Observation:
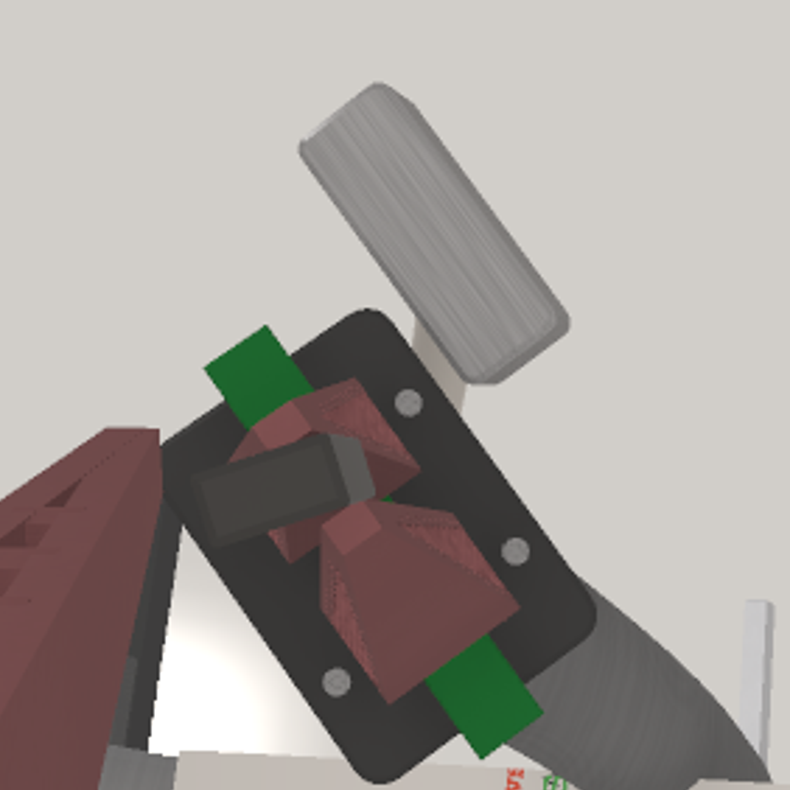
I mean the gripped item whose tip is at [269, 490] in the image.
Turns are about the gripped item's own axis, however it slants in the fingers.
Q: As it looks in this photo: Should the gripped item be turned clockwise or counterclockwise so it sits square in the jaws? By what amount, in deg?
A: 18° counterclockwise
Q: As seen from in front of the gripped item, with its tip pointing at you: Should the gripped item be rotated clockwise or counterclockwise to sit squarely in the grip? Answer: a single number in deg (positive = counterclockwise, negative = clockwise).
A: 18
